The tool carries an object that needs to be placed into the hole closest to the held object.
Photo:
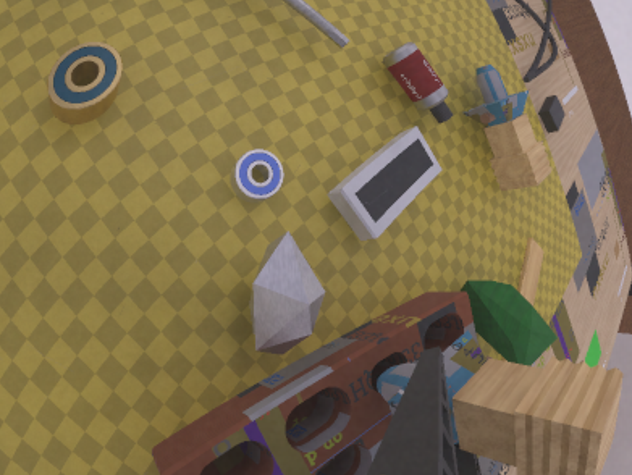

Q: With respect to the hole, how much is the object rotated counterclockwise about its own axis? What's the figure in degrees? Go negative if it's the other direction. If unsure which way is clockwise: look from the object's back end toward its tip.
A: 3
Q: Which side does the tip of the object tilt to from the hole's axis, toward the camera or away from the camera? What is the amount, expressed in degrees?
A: toward, 8°
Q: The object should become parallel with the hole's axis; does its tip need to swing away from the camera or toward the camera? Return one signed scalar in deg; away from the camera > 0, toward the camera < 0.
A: 8
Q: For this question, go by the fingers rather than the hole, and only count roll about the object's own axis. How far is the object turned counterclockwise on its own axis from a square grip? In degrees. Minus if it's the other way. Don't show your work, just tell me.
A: -12
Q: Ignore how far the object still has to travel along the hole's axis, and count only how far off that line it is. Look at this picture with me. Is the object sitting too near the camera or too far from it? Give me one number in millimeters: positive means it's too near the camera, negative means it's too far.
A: +1 mm
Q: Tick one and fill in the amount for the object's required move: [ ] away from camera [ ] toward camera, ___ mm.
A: Away from camera, 1 mm
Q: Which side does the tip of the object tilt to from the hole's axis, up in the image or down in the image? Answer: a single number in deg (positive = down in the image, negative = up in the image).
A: -2
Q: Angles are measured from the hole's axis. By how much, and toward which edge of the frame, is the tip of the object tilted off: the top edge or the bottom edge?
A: 2° toward the top edge
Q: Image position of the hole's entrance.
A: (390, 372)
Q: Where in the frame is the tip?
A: (387, 379)
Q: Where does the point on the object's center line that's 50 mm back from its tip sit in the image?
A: (493, 407)
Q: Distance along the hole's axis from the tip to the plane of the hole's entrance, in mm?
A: 1 mm
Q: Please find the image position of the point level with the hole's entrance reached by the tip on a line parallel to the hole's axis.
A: (386, 379)
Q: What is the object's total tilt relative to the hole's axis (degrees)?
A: 8°
